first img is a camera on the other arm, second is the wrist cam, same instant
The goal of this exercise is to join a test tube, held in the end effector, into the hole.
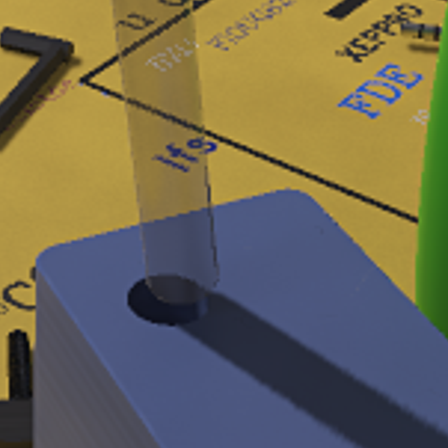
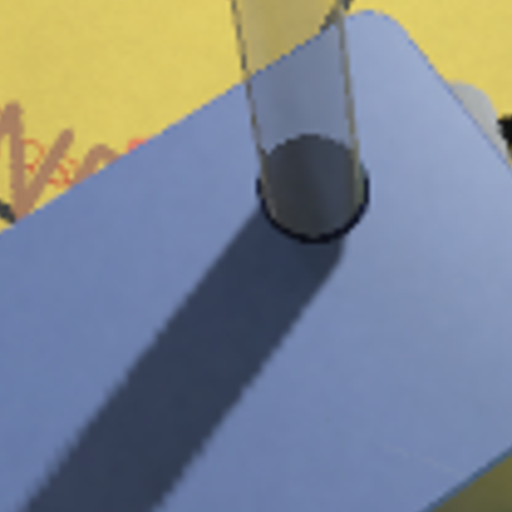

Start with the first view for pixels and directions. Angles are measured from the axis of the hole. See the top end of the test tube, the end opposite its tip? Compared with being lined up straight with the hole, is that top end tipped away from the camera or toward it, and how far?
Toward the camera, 5 degrees.
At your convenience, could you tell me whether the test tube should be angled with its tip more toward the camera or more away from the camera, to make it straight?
Toward
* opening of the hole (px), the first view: (168,299)
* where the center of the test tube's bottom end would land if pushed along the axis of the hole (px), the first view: (182,301)
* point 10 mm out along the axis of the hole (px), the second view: (316,148)
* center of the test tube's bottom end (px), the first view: (183,282)
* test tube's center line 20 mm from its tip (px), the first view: (170,172)
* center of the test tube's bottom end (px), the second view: (314,194)
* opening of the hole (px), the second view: (313,188)
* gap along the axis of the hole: 3.4 mm
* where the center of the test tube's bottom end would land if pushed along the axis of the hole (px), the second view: (312,207)
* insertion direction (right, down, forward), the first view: [-0.03, 0.86, 0.51]
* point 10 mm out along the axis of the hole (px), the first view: (171,242)
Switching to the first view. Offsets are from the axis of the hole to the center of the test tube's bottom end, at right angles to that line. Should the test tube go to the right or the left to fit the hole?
It should go to the left.
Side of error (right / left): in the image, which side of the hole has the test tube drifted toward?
Right
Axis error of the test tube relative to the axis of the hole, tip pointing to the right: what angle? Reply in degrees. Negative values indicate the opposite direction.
7
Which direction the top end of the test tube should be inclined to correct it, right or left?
It should be inclined to the right.
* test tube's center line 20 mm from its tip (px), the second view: (299,87)
